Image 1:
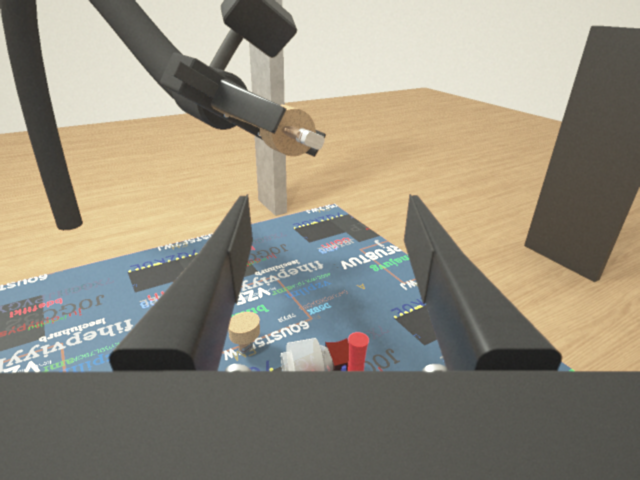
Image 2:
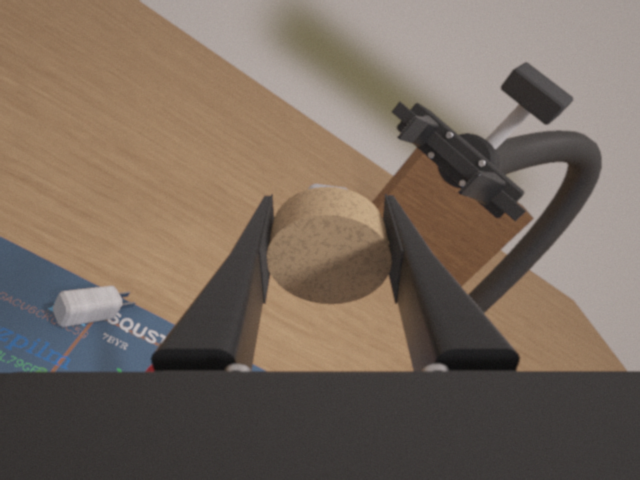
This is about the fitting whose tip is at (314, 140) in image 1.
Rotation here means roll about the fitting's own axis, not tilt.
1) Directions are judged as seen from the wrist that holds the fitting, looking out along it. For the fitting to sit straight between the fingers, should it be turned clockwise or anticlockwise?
anticlockwise
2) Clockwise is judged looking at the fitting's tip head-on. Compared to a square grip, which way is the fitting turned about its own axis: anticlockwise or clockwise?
anticlockwise
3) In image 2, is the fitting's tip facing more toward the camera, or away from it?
away
